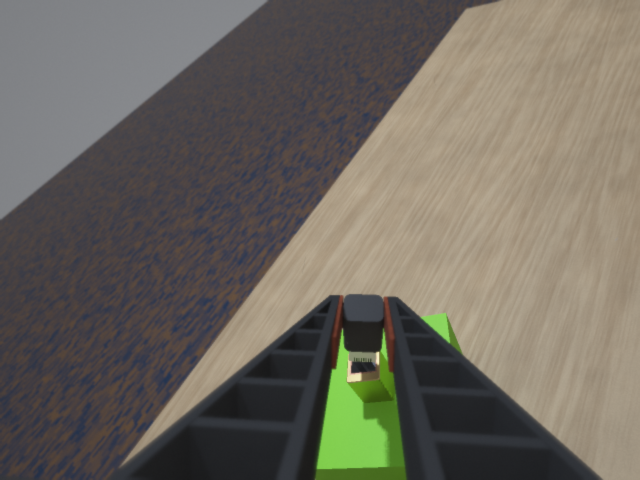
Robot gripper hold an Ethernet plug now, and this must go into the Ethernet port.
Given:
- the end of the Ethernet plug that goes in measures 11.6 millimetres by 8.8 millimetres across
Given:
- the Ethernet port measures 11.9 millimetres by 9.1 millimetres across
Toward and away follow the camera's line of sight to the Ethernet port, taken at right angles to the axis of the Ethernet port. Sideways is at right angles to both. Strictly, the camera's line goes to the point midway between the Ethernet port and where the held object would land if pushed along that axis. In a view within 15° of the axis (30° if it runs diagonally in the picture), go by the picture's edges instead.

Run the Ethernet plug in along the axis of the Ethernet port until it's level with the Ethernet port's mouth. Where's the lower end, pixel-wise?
[371, 366]

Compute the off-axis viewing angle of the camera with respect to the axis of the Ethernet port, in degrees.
35

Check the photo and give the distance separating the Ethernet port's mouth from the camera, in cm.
20.1 cm

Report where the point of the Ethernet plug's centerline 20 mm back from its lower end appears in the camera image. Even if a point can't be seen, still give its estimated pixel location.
[363, 333]

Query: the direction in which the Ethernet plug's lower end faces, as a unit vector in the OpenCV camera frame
[0.07, 0.65, 0.76]

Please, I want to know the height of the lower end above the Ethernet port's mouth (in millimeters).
10.9

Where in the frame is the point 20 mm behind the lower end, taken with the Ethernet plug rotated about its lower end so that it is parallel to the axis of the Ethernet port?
[345, 330]

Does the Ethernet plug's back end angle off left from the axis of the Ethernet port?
no

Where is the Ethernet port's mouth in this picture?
[363, 365]

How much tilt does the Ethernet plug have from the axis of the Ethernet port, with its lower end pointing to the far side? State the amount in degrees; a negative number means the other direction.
+16

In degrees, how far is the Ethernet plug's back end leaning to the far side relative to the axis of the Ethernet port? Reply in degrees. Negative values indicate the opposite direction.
-16

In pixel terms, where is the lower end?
[362, 354]

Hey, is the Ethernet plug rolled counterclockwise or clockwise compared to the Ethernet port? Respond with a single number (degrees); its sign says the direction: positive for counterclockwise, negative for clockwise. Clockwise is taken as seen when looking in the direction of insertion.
0

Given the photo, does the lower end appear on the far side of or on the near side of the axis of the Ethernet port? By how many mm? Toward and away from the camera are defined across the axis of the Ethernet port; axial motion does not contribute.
3.2 mm to the near side

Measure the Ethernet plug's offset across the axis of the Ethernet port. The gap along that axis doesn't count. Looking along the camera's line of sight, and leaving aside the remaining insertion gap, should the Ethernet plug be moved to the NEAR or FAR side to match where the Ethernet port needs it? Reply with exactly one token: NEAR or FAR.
FAR
